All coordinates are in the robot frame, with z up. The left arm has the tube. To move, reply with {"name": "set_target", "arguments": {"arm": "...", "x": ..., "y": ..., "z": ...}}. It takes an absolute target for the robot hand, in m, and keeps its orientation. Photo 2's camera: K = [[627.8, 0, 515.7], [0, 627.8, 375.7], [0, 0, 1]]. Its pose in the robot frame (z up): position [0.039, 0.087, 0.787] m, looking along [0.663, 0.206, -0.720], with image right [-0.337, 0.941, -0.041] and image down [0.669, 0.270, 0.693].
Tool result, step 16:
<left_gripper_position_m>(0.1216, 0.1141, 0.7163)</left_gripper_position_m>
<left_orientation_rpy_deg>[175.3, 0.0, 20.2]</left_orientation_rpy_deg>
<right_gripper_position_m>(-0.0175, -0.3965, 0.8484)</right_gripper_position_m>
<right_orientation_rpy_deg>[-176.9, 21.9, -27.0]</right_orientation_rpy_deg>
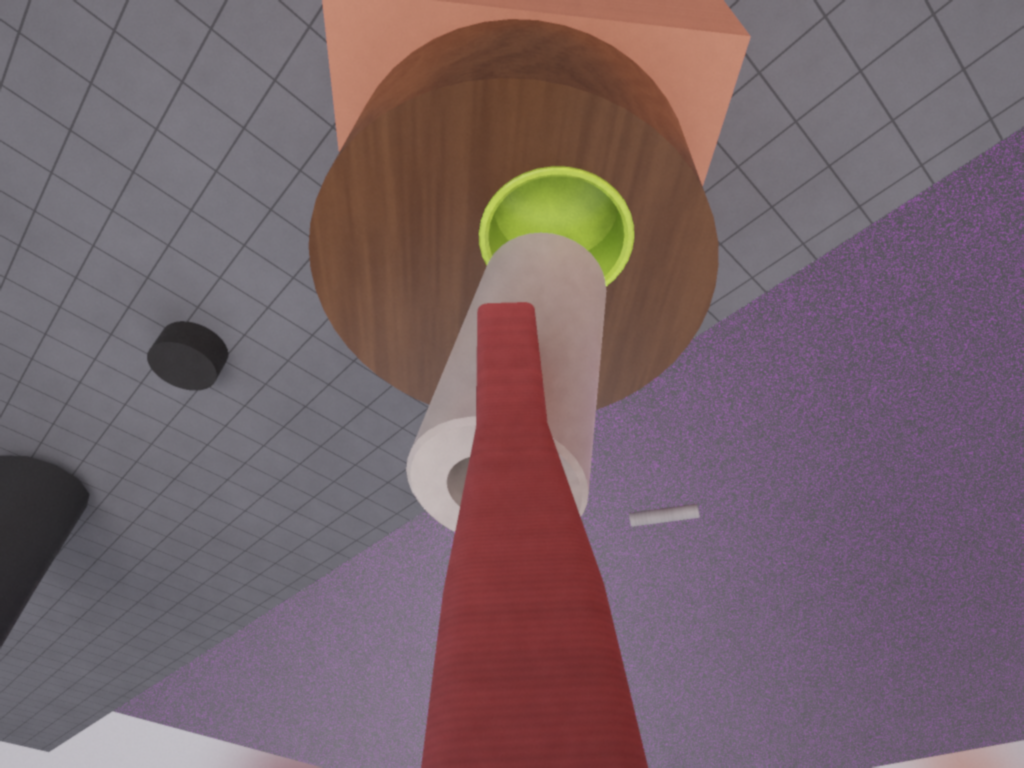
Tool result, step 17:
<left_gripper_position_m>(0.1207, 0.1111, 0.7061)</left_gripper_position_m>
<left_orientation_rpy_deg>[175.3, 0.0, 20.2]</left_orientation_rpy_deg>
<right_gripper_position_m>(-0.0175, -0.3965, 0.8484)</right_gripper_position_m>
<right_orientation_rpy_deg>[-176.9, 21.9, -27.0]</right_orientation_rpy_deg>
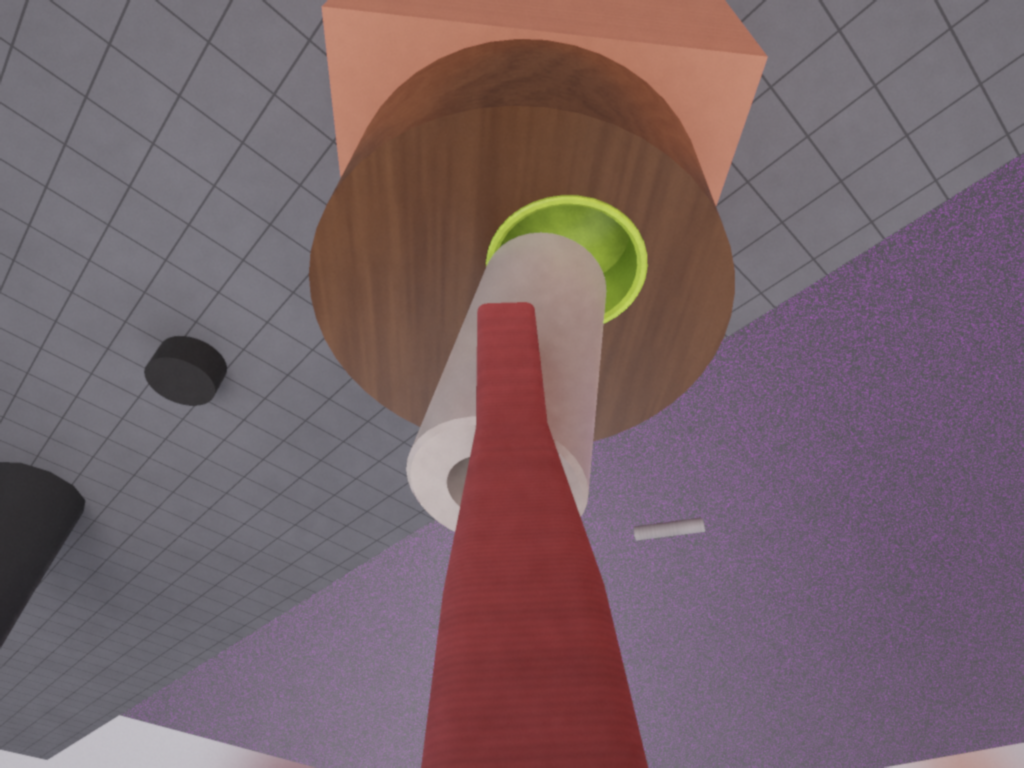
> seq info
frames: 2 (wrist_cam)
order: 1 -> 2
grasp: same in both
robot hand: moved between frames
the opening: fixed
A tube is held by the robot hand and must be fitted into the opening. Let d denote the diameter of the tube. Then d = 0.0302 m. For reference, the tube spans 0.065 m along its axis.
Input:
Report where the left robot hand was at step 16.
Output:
(0.1216, 0.1141, 0.7163)
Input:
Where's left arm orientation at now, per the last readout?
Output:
[175.3, 0.0, 20.2]
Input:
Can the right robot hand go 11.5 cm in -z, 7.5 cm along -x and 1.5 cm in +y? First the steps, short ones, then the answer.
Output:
Now at (-0.0175, -0.3965, 0.8484)
Move by (-0.0750, 0.0150, -0.1150)
x: -0.0175 - 0.0750 = -0.0925
y: -0.3965 + 0.0150 = -0.3815
z: 0.8484 - 0.1150 = 0.7334
Answer: {"name": "set_target", "arguments": {"arm": "right", "x": -0.0925, "y": -0.3815, "z": 0.7334}}
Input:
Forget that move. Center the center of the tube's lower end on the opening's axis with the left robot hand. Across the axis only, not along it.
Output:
{"name": "set_target", "arguments": {"arm": "left", "x": 0.1164, "y": 0.1152, "z": 0.7061}}
